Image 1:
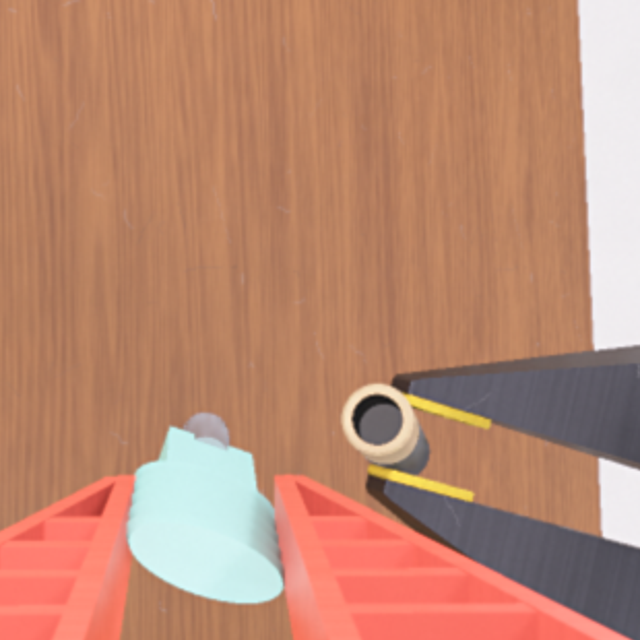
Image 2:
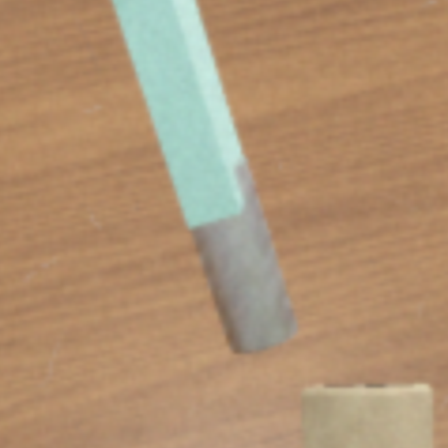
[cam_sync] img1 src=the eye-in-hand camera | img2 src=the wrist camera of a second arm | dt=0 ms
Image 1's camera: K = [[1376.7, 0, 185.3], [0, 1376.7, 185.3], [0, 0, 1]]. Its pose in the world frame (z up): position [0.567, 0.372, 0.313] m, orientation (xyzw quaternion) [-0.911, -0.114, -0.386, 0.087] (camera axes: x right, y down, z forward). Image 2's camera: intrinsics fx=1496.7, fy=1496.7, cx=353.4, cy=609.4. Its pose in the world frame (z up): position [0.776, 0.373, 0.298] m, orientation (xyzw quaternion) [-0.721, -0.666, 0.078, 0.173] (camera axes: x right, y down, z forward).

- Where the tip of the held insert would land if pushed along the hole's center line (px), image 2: (266, 382)
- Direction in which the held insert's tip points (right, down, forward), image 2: [0.28, 0.86, 0.43]
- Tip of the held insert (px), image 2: (264, 340)
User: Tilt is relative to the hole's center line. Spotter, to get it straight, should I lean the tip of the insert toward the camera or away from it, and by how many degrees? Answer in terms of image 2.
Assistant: Toward the camera, 16°
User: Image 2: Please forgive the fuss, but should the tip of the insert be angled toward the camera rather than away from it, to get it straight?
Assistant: Yes
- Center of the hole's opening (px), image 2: (366, 386)
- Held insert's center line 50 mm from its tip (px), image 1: (205, 546)
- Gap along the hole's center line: 3.7 mm
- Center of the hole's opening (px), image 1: (377, 419)
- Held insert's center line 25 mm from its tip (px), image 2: (171, 51)
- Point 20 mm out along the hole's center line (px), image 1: (363, 400)
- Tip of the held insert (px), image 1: (205, 435)
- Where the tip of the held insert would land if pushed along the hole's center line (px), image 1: (210, 438)
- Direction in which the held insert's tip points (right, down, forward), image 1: [0.01, -0.04, 1.00]
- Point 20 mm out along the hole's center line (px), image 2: (359, 105)
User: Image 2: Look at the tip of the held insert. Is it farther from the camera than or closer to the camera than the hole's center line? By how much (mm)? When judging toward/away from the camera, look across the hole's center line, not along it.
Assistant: Farther, 21.9 mm
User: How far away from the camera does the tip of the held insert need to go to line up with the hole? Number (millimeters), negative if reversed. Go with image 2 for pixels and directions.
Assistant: -21.9
